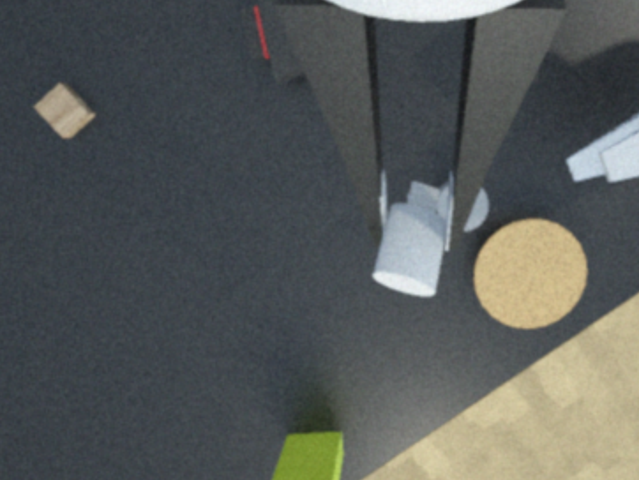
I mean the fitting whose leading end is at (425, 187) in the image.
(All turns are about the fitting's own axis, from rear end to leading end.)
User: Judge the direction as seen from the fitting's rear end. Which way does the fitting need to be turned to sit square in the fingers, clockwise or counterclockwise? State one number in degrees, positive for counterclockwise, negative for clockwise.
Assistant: +16
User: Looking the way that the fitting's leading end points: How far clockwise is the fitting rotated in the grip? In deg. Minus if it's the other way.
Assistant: +16
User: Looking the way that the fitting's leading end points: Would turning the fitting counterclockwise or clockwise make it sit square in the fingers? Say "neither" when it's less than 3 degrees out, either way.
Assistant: Counterclockwise
